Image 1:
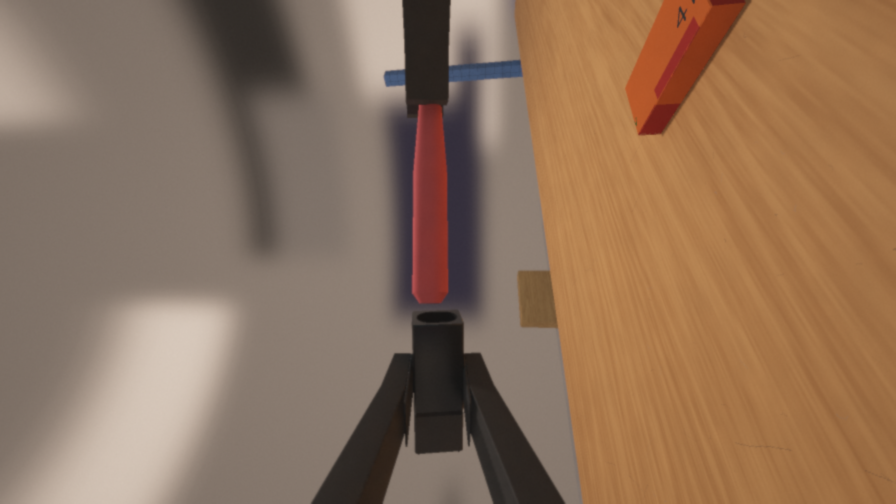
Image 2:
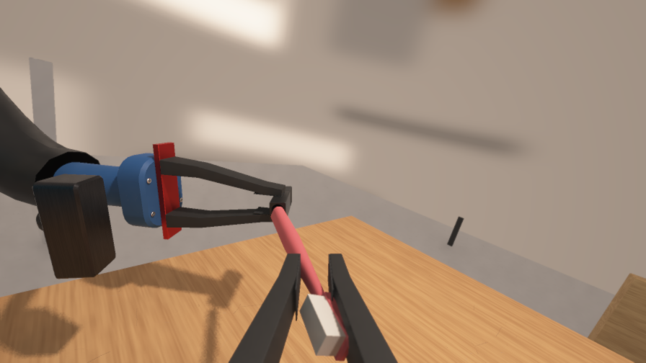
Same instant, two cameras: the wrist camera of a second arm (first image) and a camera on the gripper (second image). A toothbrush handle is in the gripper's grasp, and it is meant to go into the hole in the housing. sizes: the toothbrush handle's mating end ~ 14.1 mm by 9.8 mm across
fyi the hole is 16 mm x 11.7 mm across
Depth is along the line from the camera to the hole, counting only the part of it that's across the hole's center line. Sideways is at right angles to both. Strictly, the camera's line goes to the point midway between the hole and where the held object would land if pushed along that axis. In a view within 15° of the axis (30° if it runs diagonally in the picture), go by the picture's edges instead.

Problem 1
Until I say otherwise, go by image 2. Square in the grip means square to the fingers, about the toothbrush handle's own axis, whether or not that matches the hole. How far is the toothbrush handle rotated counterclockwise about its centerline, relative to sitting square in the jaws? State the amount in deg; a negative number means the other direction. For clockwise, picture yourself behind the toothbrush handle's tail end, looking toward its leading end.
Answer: -26

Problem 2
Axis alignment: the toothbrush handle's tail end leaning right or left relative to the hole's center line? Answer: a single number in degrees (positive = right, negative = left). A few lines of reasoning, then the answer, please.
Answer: Leading end at (276, 212)
50 mm back along its center line: (290, 239)
If it were straight, that would be at (264, 240)
The difference has a component of 24.2 px right
At about 1.44 px/mm, that's 24.2 / 1.44 = 16.8 mm
Its tail end leans asin(16.8 / 50) = 20° that way, so its leading end points left
So: 20

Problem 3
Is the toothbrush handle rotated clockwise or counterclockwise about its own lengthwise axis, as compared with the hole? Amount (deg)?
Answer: 26 degrees clockwise

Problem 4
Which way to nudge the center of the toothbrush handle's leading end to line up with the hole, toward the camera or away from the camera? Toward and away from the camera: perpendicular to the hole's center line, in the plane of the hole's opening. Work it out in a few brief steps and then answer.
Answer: Image 2: leading end at (276, 212), hole at (277, 212)
Image 1: leading end at (430, 303), hole at (436, 316)
Let g be the gap along the axis, d the offset away from image 2's camera, and s the offset to the right in image 2
s ≈ -1.1 mm
In image 2 it looks 0.2 mm out along the axis: 0.41 g + 0.91 d + 0.01 s = 0.2
In image 1 it looks 5.2 mm out along the axis: 0.93 g - 0.12 d + 0.35 s = 5.2
Solving: g = 5.7 mm, d = -2.3 mm
So: away
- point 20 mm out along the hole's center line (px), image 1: (436, 266)
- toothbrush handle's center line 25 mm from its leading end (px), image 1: (430, 239)
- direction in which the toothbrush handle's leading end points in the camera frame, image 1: [0.01, 0.99, -0.17]
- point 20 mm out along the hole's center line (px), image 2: (273, 221)
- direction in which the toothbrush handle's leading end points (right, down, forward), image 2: [-0.36, -0.28, 0.89]
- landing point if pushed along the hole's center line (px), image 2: (277, 209)
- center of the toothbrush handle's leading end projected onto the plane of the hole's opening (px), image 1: (430, 317)

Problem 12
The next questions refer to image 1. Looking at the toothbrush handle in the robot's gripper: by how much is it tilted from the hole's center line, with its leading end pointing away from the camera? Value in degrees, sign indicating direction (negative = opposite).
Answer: -21

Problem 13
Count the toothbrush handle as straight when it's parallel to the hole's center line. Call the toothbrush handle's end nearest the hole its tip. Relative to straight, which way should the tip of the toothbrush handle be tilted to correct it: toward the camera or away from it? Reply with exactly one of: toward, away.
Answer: away

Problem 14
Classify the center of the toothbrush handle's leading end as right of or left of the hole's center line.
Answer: left

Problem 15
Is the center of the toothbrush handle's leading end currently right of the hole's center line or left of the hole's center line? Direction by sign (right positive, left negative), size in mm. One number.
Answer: -2.6
